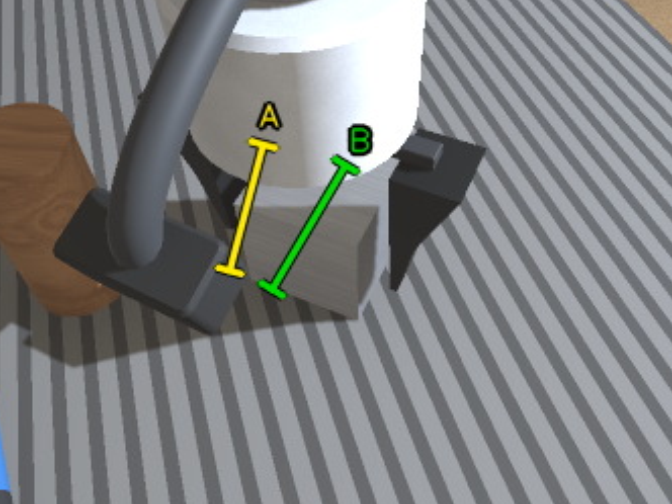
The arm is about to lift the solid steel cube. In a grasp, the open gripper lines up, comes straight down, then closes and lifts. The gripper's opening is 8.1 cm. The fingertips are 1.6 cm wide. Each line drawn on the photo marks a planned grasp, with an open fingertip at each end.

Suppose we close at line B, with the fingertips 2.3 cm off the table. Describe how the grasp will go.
It's held firmly, and lifts cleanly.
